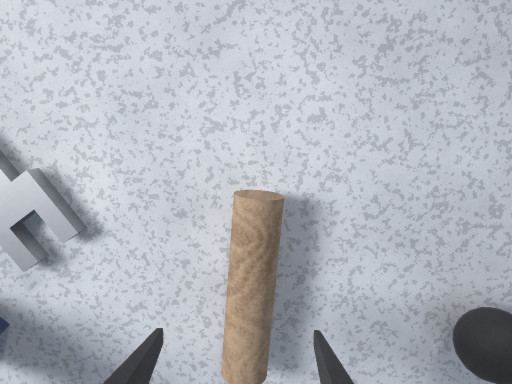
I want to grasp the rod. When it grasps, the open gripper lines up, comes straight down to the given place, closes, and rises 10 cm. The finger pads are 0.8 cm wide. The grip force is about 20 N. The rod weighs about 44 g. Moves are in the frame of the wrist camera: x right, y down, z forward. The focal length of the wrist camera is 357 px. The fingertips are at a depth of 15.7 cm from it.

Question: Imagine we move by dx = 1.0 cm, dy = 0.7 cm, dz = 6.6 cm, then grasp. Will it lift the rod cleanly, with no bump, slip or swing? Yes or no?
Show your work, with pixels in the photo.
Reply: Open fingertips: (206, 303) and (312, 305)
Their height above the table: 0.7 cm
Way in: clear.
The fingers overlap it by 2.2 cm from their tips.
Width at the pads: 2.8 cm
Once gripped, the pads press on it head-on.
Weight: about 44 g
Center of mass: (251, 287), 1.5 cm horizontally from the middle of where it's gripped
The pads can hold that.
Answer: Yes

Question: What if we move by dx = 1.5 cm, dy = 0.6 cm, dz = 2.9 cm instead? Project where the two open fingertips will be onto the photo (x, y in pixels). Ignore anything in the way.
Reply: (205, 325) and (332, 326)

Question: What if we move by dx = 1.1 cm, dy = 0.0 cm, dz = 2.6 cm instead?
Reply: (197, 314) and (327, 316)

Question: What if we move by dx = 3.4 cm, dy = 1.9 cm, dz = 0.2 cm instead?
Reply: (240, 375) and (389, 377)

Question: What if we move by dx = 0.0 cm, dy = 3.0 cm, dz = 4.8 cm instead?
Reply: (185, 353) and (300, 355)

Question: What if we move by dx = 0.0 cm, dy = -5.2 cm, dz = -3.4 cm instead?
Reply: (138, 224) and (329, 226)

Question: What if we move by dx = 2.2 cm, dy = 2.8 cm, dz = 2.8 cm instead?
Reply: (219, 366) and (346, 368)

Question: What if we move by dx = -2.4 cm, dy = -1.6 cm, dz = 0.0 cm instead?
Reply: (108, 297) and (258, 299)
